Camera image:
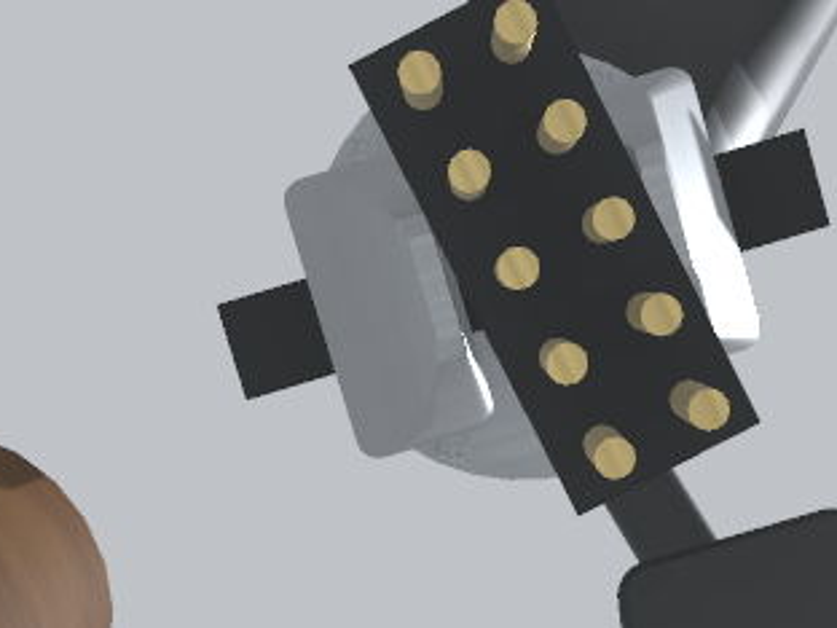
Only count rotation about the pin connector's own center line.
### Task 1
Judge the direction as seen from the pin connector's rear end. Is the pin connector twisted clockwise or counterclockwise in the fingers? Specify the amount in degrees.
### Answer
Clockwise, 11°
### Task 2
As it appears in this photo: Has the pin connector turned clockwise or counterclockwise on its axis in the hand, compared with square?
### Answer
Counterclockwise
